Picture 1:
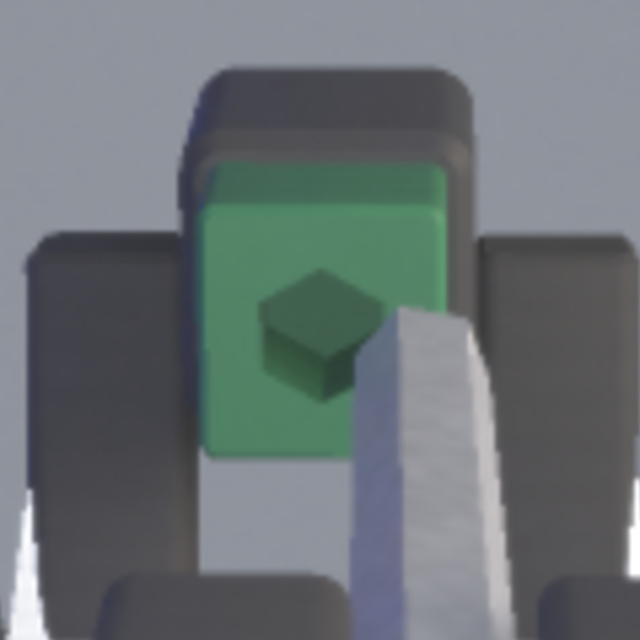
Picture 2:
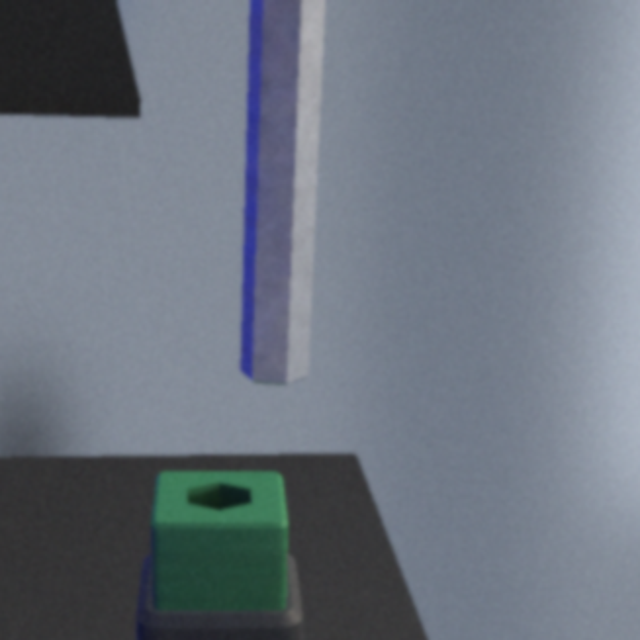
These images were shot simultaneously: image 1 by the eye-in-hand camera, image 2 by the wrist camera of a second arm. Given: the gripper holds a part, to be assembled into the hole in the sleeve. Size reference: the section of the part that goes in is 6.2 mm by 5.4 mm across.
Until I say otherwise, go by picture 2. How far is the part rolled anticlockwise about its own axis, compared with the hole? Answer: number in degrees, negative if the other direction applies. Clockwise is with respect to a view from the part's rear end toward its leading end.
20

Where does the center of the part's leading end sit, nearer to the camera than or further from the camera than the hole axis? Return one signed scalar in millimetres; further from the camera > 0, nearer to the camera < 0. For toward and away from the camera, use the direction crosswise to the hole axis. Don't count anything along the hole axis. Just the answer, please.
2.1

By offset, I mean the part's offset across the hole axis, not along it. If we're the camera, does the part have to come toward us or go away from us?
toward us

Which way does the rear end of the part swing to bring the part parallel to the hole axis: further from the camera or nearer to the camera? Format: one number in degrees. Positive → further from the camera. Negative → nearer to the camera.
0

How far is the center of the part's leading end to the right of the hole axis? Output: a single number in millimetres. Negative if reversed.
4.9

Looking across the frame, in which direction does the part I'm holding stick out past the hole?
To the right.

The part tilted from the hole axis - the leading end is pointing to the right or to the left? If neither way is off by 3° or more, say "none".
none

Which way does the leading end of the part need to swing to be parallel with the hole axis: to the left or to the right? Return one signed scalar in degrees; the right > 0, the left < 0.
1

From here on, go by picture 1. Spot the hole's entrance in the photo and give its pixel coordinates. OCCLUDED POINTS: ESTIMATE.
x=321, y=336

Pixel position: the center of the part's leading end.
x=421, y=365

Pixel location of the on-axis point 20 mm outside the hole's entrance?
x=306, y=475

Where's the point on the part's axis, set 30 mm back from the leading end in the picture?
x=431, y=609

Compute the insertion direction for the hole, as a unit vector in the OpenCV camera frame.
[0.02, -0.24, 0.97]

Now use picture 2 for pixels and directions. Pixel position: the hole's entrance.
x=219, y=496

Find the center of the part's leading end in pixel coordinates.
x=273, y=377

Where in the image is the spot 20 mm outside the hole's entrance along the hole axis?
x=219, y=281

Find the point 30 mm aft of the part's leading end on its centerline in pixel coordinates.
x=286, y=26

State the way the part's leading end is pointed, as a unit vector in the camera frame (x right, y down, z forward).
[-0.02, 0.93, 0.36]

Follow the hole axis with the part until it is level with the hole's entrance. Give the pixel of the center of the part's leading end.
x=271, y=487

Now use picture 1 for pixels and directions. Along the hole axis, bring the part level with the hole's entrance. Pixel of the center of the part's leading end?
x=423, y=296
